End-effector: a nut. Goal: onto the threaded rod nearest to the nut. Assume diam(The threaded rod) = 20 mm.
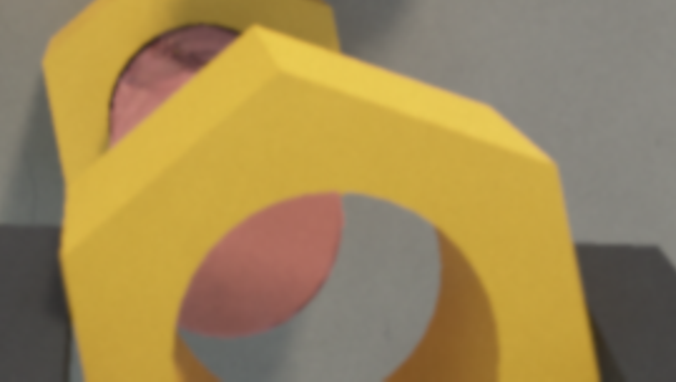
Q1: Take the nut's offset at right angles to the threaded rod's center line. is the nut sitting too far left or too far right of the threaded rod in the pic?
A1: too far right
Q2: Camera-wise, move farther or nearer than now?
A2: Nearer
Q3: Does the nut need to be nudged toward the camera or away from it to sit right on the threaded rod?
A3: Toward it
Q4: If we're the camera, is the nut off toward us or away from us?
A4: away from us
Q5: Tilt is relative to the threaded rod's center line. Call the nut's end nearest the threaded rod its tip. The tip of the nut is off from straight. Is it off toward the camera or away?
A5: toward
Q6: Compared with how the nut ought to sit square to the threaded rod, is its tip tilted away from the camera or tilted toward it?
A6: Toward it
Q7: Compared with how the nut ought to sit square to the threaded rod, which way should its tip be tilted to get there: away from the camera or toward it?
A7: Away from the camera
